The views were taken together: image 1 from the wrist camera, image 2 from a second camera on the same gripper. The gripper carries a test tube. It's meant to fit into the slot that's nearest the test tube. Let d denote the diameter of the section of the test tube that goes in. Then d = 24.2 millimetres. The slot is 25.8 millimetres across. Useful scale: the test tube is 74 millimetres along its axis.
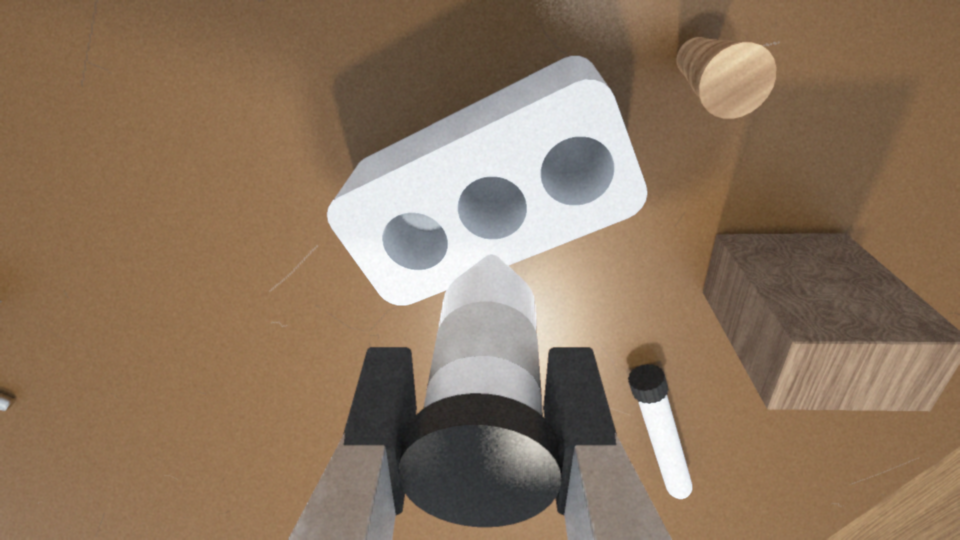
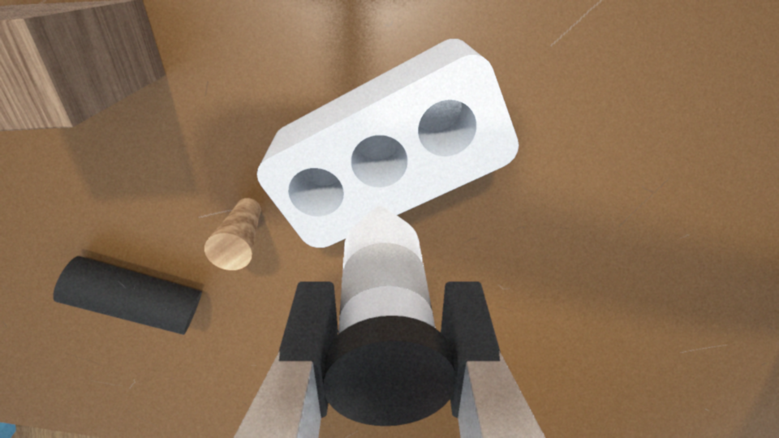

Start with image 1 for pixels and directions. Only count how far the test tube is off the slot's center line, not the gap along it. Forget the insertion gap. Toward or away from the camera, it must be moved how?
Away from the camera

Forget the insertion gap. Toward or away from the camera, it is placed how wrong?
Too much toward the camera

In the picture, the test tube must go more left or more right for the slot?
More left

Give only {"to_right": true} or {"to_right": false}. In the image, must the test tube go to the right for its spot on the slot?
{"to_right": false}
